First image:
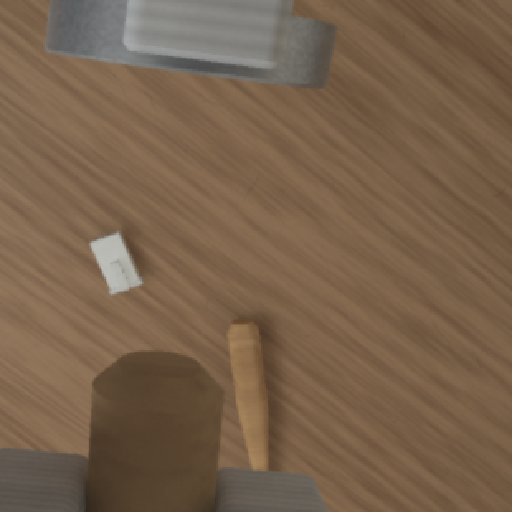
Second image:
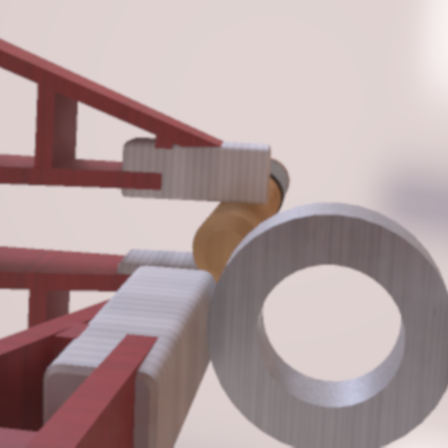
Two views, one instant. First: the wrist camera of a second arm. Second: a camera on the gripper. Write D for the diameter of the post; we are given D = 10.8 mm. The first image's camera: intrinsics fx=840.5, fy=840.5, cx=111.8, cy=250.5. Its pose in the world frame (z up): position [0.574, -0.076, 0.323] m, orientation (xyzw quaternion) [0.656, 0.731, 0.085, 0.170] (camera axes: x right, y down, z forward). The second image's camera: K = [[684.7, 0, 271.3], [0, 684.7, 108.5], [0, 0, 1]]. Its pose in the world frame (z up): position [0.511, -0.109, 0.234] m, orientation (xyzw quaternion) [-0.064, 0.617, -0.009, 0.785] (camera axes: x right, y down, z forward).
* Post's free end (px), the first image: (159, 363)
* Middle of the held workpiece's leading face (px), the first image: (184, 69)
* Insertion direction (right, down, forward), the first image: [-0.06, 0.98, 0.20]
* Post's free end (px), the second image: (225, 252)
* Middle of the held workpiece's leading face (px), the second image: (331, 315)
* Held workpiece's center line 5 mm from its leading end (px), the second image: (330, 334)
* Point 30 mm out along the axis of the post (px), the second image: (186, 321)
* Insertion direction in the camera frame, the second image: [0.07, -0.04, 1.00]
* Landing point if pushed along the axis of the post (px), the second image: (328, 261)
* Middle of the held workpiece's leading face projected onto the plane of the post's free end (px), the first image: (166, 314)
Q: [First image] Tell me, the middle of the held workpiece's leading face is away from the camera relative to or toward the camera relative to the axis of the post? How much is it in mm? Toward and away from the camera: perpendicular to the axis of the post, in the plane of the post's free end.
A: Away, 15 mm
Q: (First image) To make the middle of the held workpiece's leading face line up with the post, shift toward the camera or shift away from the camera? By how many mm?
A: Toward, 15 mm
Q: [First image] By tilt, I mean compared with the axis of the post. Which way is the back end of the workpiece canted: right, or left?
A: It's canted right.
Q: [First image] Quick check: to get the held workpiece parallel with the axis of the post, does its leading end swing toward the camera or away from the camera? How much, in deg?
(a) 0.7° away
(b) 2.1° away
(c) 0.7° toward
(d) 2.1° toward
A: d
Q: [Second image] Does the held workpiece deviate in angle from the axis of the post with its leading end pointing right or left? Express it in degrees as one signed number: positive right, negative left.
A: 2.3
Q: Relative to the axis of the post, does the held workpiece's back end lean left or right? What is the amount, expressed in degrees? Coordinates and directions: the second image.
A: Left, 2.3°
